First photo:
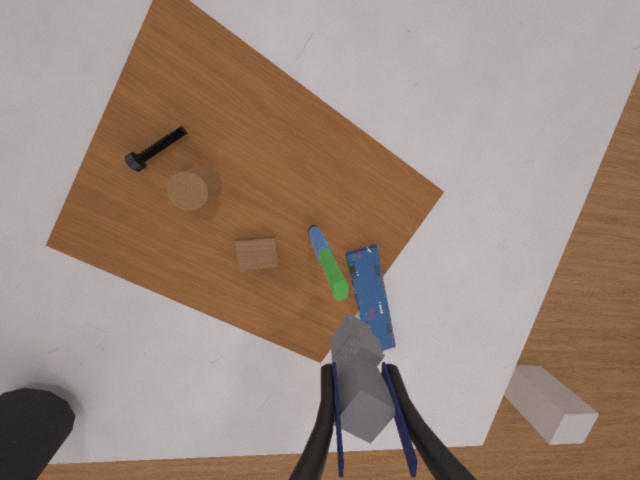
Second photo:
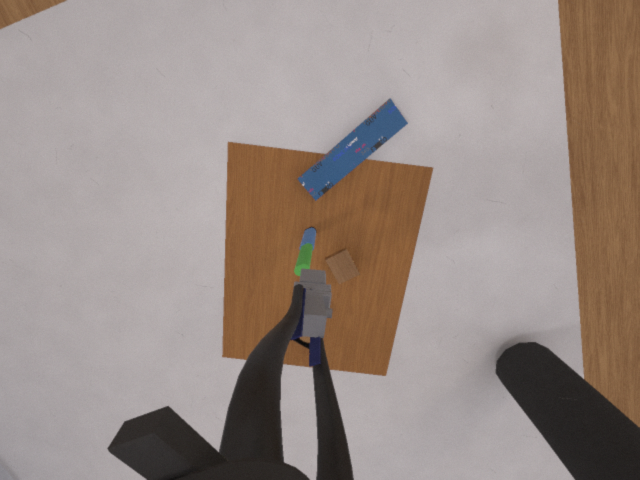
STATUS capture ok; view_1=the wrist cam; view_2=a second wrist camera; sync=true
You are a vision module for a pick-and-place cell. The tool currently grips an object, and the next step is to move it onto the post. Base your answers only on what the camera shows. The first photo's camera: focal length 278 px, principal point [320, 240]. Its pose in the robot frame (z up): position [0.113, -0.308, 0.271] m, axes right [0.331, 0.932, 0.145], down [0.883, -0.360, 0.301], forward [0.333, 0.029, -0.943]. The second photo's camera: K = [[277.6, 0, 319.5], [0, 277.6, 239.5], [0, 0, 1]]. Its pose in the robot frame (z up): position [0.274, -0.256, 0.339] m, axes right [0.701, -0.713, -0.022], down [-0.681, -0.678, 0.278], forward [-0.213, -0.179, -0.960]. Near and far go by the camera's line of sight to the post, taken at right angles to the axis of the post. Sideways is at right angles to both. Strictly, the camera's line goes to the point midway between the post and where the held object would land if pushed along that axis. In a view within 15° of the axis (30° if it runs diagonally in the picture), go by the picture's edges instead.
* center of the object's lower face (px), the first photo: [350, 332]
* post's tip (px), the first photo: [340, 290]
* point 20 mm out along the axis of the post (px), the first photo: [349, 308]
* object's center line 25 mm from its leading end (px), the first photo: [356, 365]
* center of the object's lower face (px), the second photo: [312, 277]
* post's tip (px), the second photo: [301, 270]
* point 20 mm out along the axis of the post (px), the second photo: [299, 280]
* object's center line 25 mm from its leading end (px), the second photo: [311, 298]
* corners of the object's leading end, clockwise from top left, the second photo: [301, 268], [325, 270], [323, 286], [299, 284]
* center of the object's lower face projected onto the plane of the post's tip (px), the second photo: [314, 265]
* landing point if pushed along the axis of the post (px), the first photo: [339, 306]
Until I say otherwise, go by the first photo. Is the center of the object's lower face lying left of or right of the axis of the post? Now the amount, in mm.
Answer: 4.4 mm left
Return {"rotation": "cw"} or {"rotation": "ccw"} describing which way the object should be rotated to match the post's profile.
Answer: {"rotation": "ccw"}
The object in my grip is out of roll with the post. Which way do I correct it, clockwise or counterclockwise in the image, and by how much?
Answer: Counterclockwise, by 32°.
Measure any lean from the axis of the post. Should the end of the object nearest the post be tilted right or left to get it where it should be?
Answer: left
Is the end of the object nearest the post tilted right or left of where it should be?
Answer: right
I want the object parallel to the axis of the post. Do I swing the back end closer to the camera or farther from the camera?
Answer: farther
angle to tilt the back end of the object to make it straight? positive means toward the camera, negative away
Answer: -6°
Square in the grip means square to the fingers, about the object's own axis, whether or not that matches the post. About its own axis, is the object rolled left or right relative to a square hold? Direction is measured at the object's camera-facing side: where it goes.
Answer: right
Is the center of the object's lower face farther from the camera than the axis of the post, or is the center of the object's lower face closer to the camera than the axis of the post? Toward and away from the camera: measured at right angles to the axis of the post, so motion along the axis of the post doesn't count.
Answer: farther
